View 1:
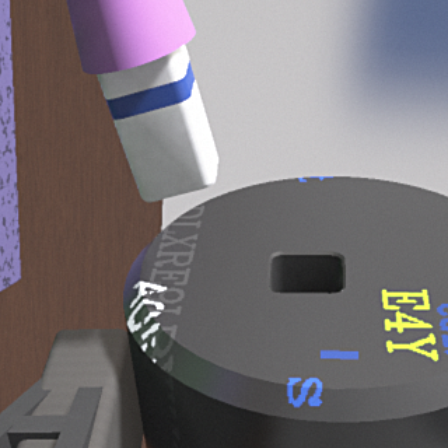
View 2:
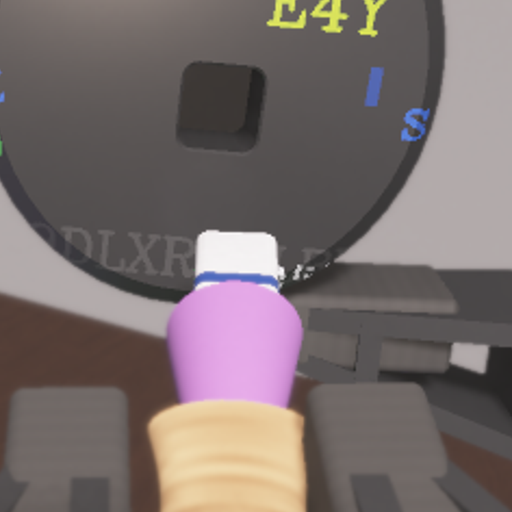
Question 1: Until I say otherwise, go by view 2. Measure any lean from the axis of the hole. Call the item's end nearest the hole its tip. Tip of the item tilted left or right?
Right
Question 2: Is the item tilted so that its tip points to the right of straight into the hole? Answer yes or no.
yes
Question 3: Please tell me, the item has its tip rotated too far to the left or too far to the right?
Too far to the right.
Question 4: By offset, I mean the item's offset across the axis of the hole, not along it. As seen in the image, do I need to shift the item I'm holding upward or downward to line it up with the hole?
upward
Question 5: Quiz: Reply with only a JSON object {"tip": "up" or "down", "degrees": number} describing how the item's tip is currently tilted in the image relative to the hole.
{"tip": "up", "degrees": 13.1}
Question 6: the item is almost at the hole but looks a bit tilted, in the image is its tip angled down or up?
its tip is angled up.
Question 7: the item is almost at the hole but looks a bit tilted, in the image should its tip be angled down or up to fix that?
its tip should be angled down.
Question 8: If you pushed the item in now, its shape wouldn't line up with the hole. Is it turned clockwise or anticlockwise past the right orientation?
It's turned anticlockwise past it.
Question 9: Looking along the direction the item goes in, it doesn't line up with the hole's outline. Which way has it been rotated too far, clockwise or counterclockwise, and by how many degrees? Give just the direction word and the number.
counterclockwise 4.0
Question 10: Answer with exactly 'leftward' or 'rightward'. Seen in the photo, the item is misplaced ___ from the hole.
rightward
